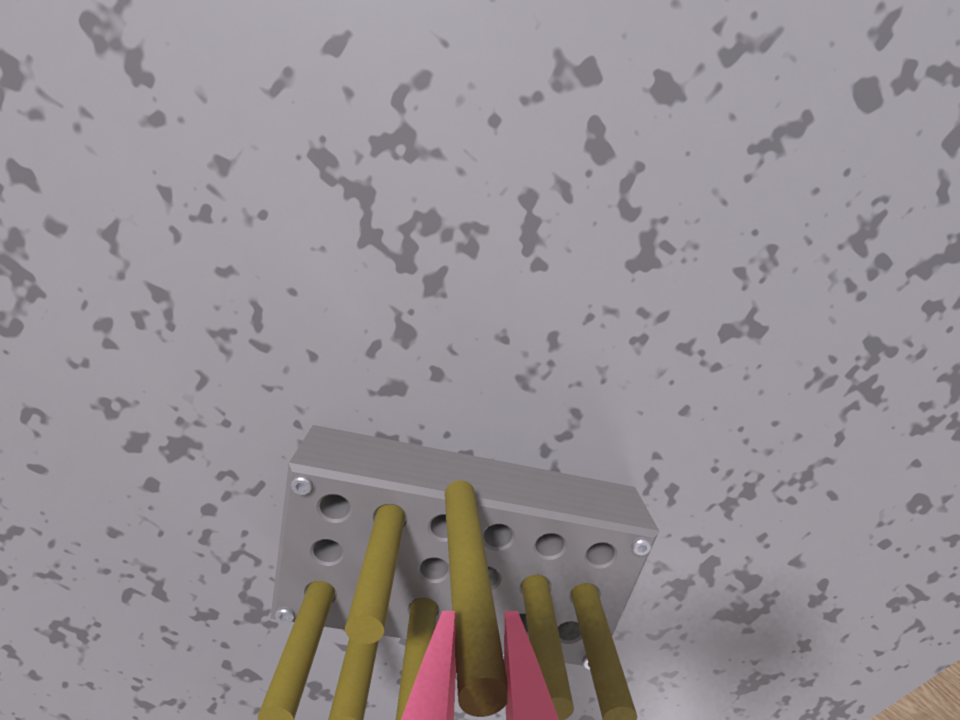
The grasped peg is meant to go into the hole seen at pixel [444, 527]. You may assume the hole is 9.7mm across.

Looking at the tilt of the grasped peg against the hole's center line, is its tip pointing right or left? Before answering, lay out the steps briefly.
Tip at (459, 493)
50 mm back along its center line: (475, 624)
If it were straight, that would be at (456, 635)
The difference has a component of 18.3 px right
At about 4.69 px/mm, that's 18.3 / 4.69 = 3.9 mm
Its back end leans asin(3.9 / 50) = 4° that way, so its tip points left
Answer: left
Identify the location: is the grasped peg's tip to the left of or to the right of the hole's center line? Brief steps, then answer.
Tip at (459, 493), hole at (444, 527)
Gap along the axis ≈ 3.0 mm
Pushed straight in, it lands at (459, 487)
Its miss has a component of 13.2 px right
Scale that way ≈ 3.1 px/mm
Offset = 13.2 / 3.1 = 4.3 mm
Answer: right
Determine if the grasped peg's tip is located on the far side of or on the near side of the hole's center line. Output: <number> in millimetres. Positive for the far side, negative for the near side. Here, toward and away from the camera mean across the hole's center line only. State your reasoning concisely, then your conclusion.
Tip at (459, 493), hole at (444, 527)
Gap along the axis ≈ 3.0 mm
Pushed straight in, it lands at (459, 487)
Its miss has a component of 40.6 px to the near side
Scale that way ≈ 2.57 px/mm
Offset = 40.6 / 2.57 = 15.8 mm
Answer: -15.8
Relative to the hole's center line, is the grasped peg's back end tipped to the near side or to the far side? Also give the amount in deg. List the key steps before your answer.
If it were straight, the grasped peg would be seen about 36° from end-on
It's seen about 33° from end-on
Its back end leans 36 - 33 = 3° to the near side, so its tip points to the far side
Answer: near side, 3 degrees
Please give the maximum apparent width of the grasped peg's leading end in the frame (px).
30 px
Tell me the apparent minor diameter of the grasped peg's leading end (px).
26 px
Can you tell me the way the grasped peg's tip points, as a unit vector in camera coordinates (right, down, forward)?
[-0.11, -0.29, 0.95]
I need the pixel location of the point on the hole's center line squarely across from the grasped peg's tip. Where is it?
(444, 534)
